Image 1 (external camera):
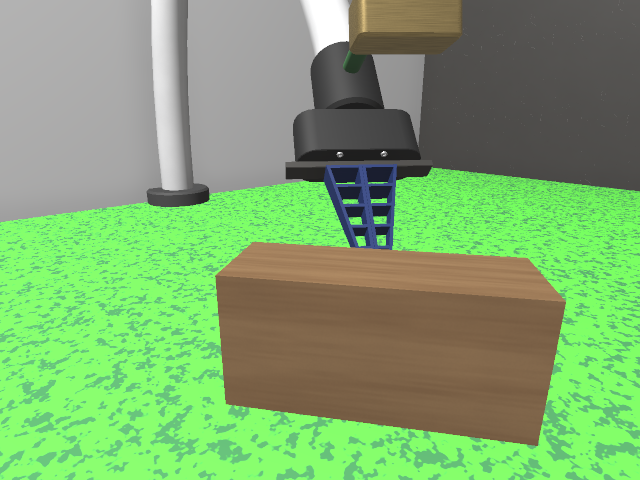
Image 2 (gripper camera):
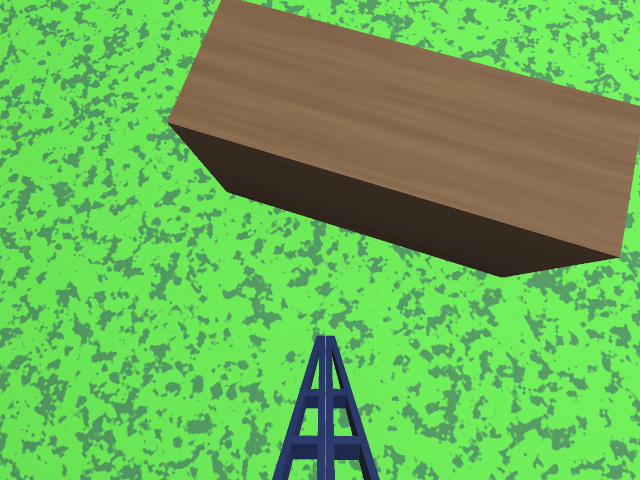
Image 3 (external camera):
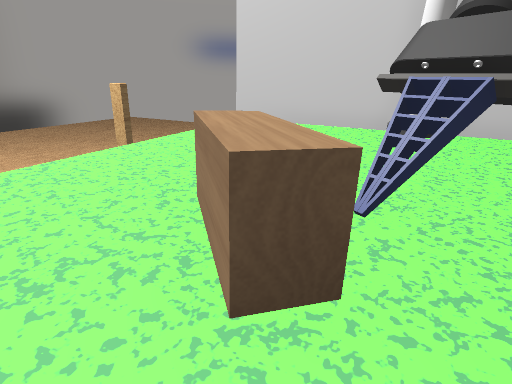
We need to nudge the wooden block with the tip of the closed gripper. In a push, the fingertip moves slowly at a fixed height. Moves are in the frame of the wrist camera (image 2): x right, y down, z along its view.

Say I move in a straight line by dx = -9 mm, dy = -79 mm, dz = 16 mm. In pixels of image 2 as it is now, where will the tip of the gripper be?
(305, 163)

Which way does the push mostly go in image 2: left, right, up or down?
up

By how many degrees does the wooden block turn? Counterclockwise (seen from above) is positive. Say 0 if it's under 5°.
-21

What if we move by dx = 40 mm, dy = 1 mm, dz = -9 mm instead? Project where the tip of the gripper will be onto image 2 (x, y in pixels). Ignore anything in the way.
(425, 347)

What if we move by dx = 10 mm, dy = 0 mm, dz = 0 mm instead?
(348, 339)

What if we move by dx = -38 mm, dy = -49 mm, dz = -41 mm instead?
(204, 218)
